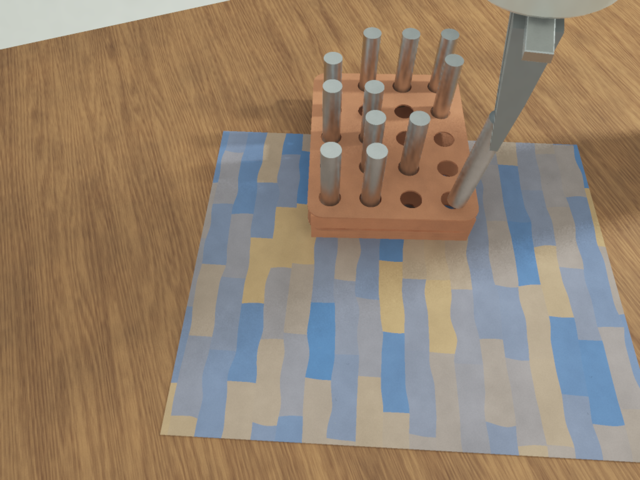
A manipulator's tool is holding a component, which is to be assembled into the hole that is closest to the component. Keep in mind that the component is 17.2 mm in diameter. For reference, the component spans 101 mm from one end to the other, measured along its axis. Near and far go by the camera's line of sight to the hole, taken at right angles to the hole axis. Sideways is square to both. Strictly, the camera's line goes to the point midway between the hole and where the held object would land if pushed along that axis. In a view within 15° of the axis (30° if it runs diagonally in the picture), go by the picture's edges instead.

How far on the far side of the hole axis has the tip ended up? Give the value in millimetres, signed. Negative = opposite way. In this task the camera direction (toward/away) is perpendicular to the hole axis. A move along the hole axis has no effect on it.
-5.4
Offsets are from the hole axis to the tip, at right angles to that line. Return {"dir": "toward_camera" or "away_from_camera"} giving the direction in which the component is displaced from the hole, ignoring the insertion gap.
{"dir": "toward_camera"}
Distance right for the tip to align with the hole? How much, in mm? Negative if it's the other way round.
-4.0
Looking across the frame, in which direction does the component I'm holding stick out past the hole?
To the right.
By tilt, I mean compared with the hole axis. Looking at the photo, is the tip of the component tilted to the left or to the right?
To the left.
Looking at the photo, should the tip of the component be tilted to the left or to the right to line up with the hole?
To the right.
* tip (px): (456, 200)
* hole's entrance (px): (452, 200)
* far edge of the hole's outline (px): (455, 191)
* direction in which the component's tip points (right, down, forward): [-0.08, 0.51, 0.86]
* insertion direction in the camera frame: [0.00, 0.52, 0.85]
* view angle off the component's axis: 40 degrees
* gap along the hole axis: 8.4 mm
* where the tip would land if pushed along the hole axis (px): (454, 206)
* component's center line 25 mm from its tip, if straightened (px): (463, 183)
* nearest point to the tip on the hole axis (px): (454, 194)
